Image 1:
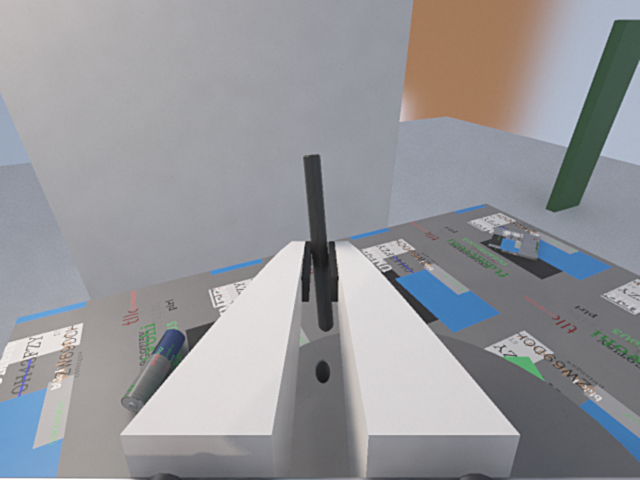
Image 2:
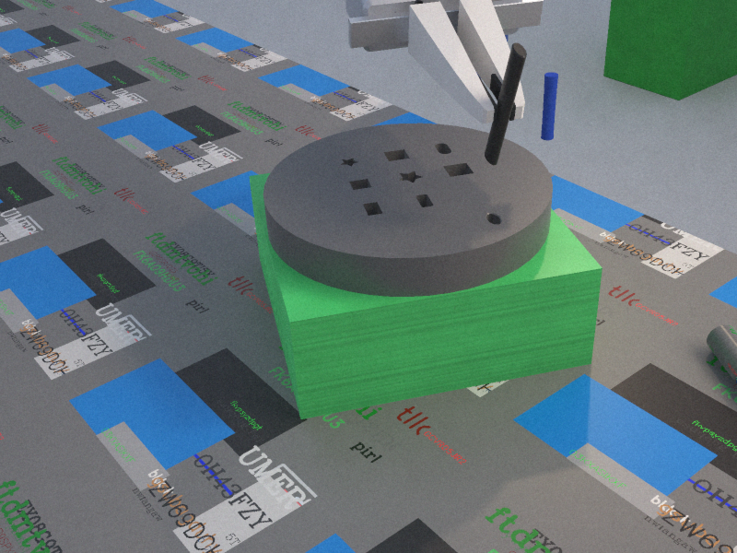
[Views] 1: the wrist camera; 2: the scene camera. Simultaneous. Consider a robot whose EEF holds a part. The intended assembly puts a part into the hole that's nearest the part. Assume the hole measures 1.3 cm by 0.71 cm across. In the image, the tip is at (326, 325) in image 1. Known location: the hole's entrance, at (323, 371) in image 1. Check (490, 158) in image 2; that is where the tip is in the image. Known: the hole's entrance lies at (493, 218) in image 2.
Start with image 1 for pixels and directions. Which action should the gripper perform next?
Swing the part's top 5° right and 16° towards the camera, pivoting on its tip. Move the part 1.1 mm left and 4.9 mm away from the camera. Then slide it straight in.
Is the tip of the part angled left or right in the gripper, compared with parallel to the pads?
right
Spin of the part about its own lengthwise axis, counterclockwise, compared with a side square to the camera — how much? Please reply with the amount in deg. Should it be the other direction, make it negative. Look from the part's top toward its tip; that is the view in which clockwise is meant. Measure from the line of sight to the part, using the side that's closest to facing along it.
-2
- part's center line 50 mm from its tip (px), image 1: (316, 207)
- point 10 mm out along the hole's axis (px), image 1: (323, 356)
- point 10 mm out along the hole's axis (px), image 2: (494, 202)
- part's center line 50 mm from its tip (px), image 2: (510, 82)
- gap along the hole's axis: 35.1 mm
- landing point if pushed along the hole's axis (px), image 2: (489, 214)
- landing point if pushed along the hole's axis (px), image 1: (325, 379)
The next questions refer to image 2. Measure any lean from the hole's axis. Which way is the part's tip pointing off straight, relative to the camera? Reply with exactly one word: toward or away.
away
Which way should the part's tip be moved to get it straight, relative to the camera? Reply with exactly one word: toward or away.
toward
